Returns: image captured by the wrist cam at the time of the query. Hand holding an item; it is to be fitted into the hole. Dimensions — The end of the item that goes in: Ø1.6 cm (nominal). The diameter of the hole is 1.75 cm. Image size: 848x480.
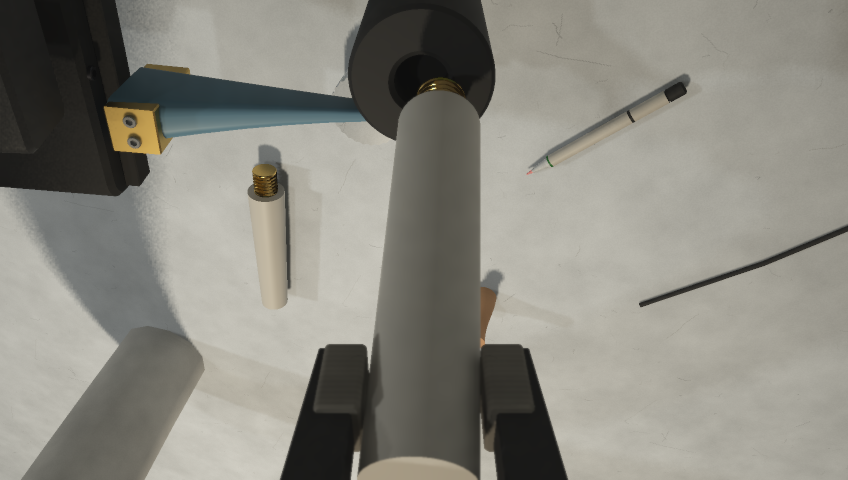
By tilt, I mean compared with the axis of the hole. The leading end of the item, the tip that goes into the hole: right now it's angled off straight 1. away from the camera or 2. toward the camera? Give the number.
2
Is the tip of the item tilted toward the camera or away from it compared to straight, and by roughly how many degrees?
Toward the camera, 5.5°
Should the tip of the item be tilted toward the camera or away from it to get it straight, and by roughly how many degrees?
Away from the camera, 5.5°
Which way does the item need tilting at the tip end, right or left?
Left
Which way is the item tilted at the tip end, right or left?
Right
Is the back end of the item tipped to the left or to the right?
left
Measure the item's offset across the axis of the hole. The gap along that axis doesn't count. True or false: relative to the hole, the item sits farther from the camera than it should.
True
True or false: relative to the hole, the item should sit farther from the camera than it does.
False
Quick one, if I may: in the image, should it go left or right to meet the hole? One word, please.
left
